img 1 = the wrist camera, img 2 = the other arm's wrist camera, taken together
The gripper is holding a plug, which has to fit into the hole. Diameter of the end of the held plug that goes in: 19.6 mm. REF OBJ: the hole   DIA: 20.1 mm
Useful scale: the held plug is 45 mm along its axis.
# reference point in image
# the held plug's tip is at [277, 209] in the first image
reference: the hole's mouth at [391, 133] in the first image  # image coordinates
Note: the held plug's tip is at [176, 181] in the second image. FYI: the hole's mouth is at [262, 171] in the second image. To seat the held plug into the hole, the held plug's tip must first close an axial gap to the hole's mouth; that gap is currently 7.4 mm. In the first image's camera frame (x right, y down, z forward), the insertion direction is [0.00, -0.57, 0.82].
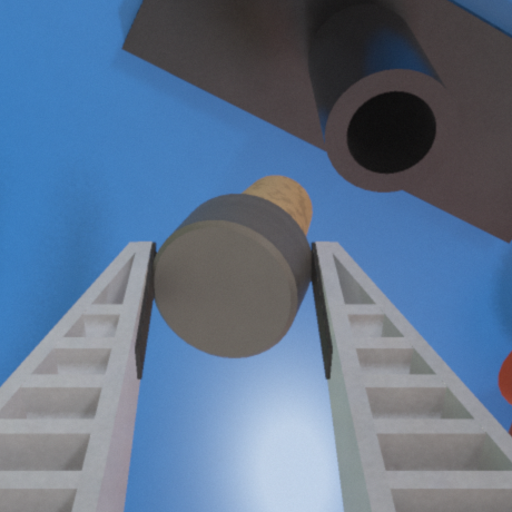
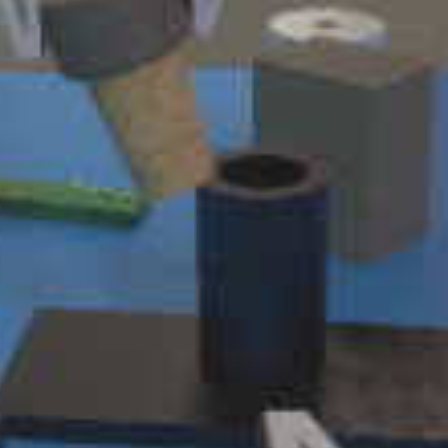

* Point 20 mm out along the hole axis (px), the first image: [407, 175]
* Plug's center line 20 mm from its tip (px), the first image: [255, 242]
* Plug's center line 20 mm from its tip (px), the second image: [142, 92]
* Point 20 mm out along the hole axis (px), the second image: [262, 85]
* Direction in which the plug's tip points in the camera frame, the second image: [0.35, 0.81, 0.47]
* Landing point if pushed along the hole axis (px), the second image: [177, 214]
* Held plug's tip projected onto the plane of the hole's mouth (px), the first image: [276, 193]
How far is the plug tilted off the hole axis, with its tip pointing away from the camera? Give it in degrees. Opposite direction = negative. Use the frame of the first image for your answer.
+13
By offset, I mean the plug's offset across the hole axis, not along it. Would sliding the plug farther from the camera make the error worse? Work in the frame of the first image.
Yes
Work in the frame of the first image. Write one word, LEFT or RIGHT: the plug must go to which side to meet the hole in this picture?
RIGHT
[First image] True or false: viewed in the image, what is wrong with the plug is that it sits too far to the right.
False
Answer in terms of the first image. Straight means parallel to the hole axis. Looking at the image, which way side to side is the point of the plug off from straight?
Right
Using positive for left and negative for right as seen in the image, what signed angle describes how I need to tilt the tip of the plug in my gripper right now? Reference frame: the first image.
13°
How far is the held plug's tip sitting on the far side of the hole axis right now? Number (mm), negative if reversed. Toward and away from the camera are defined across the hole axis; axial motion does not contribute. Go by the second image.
-23
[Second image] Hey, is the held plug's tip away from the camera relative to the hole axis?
No
